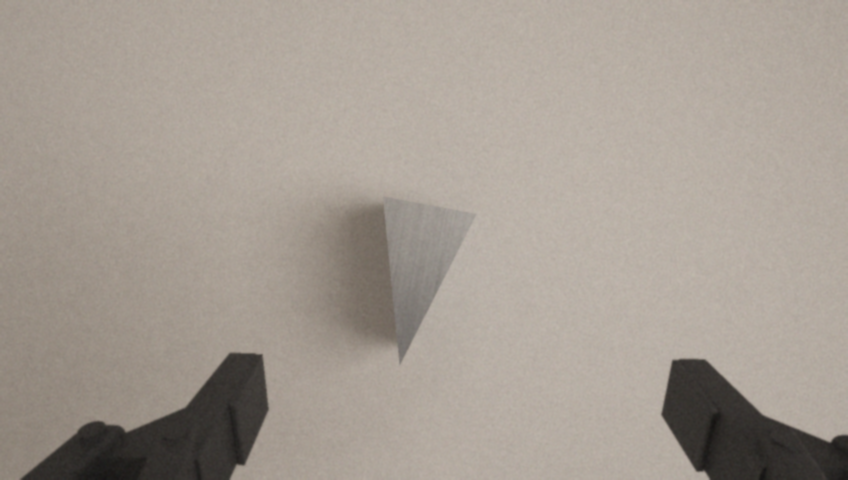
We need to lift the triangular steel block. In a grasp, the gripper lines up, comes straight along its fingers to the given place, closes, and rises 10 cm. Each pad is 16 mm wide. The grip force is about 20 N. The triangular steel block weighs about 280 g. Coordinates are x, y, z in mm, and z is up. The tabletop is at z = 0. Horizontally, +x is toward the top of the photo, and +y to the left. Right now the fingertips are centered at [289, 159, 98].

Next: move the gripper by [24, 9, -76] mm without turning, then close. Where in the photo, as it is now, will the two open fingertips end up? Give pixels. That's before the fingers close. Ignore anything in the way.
[303, 263] and [554, 266]

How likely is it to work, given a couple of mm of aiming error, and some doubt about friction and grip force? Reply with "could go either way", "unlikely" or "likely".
likely

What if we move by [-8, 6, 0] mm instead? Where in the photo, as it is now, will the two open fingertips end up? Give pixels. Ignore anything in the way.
[242, 415] and [641, 420]
